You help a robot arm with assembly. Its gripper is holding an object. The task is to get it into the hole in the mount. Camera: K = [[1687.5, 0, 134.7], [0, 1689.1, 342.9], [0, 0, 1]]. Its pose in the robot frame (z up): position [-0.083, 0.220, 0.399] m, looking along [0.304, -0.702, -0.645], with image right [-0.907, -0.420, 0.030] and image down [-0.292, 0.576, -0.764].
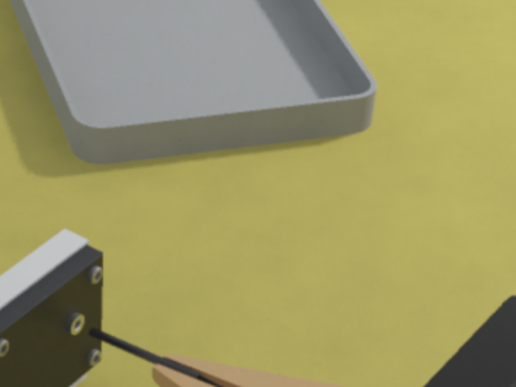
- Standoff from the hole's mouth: 5.5 mm
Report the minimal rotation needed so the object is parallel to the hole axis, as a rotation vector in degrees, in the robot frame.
[-1, -6, 2]
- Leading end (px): (91, 331)
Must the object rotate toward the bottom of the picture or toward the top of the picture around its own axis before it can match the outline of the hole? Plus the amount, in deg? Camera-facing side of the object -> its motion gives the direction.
Hard to tell from this view: somewhere between 12° up and 56° down. A closer look or another angle would help.
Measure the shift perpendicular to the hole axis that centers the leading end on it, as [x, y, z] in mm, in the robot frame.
[0.0, 0.1, 0.0]
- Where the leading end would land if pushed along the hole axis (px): (78, 324)
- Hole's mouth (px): (77, 324)
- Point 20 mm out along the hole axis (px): (126, 349)
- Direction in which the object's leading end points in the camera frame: [-0.78, -0.34, 0.53]
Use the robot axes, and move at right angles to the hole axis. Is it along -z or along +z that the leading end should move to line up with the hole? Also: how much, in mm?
0.0 mm
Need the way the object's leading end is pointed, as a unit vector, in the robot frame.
[0.97, -0.24, -0.11]
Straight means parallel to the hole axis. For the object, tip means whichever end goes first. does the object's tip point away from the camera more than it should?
yes
